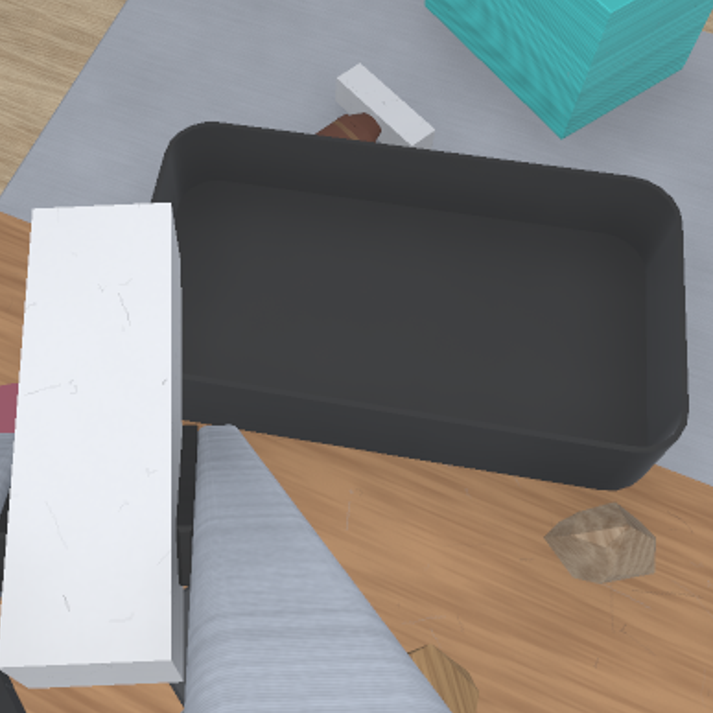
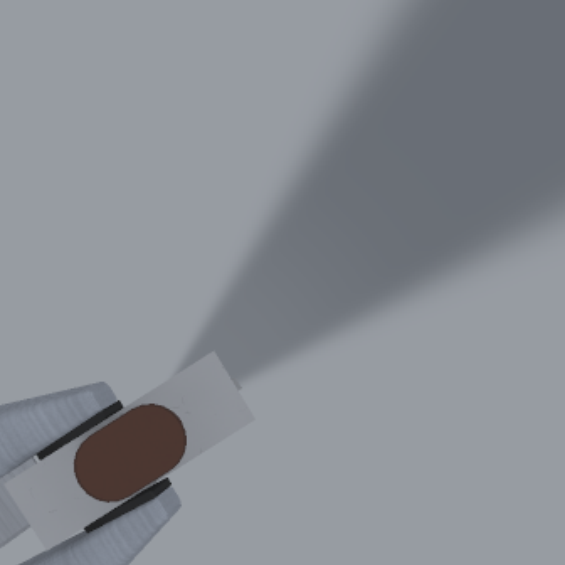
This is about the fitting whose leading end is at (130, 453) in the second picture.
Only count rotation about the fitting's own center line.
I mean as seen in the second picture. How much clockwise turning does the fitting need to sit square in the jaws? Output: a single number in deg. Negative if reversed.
0

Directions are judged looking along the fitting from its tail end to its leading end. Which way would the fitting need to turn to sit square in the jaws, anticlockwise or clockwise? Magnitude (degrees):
0°
